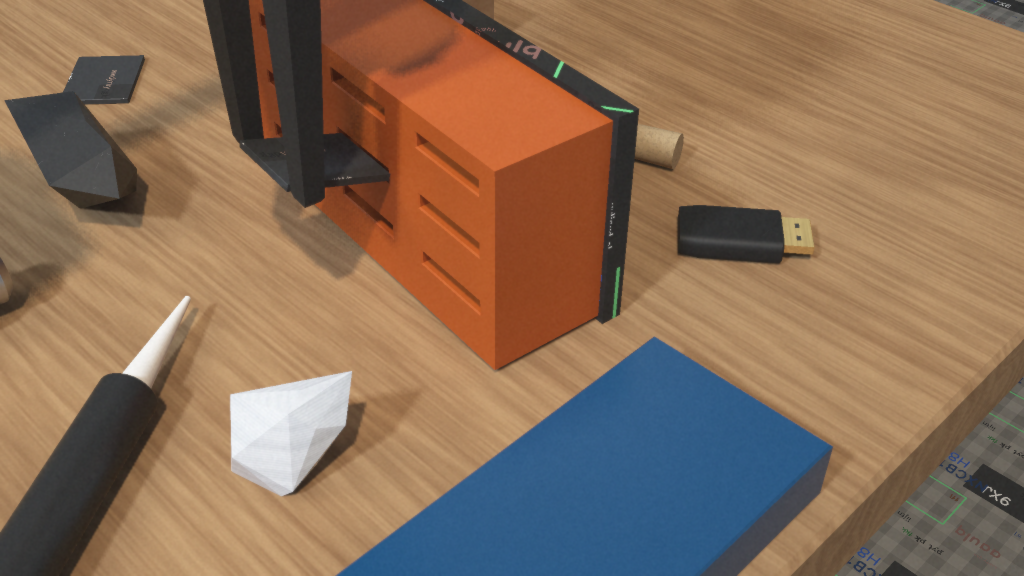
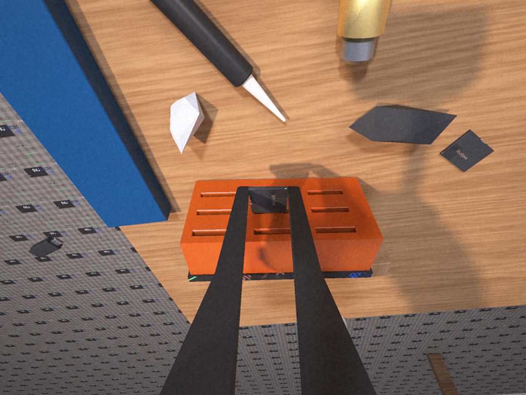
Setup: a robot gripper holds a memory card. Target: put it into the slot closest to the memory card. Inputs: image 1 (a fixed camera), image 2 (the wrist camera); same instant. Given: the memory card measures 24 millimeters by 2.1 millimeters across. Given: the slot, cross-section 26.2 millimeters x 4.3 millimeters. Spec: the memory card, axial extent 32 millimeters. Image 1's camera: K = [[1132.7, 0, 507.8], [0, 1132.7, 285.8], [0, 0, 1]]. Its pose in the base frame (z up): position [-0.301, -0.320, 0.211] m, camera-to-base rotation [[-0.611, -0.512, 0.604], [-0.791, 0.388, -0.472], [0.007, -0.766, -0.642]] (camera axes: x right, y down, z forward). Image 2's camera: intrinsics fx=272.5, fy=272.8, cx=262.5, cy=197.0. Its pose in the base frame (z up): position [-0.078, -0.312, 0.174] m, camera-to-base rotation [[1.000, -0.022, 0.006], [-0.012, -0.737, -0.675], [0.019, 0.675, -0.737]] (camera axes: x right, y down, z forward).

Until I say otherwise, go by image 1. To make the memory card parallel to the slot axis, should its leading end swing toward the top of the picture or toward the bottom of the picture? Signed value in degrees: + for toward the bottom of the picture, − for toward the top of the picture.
-13

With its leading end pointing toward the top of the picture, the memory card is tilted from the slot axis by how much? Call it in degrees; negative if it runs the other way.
-13

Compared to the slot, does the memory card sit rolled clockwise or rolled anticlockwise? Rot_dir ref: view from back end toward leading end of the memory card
clockwise

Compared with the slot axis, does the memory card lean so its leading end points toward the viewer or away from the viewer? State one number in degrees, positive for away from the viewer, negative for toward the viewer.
12

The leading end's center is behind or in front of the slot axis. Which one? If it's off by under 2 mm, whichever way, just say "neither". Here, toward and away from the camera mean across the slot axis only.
in front
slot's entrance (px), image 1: (362, 154)
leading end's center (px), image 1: (365, 156)
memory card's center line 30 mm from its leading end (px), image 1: (269, 164)
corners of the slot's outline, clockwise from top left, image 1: (336, 127), (387, 169), (388, 182), (338, 140)
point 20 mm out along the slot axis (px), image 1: (298, 179)
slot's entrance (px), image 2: (272, 211)
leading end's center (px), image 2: (269, 211)
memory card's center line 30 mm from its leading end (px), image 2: (268, 189)
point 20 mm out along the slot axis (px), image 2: (273, 189)
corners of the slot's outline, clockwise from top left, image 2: (254, 209), (290, 208), (291, 212), (254, 213)
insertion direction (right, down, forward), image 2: [0.01, 0.74, 0.68]
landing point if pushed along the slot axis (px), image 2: (269, 212)
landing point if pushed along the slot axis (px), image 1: (367, 155)

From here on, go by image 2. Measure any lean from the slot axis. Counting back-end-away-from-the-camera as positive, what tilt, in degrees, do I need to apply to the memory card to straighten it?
18 degrees
